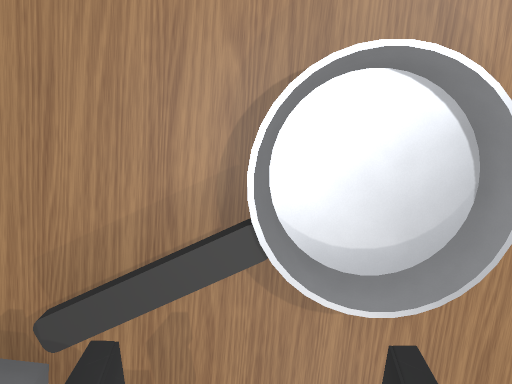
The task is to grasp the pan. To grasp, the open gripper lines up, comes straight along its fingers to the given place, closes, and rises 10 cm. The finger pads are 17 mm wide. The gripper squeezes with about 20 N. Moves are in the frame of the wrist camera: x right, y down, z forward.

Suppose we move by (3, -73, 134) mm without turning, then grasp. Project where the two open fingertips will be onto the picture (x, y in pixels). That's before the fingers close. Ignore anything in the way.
(193, 150) and (326, 152)

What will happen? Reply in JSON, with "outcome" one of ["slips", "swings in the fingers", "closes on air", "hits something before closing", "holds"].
{"outcome": "swings in the fingers"}

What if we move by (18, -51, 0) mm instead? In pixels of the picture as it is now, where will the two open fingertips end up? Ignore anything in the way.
(186, 187) and (448, 191)

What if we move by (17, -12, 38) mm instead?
(198, 294) and (404, 297)

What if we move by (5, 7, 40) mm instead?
(166, 344) and (370, 347)

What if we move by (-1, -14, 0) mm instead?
(117, 315) and (379, 319)
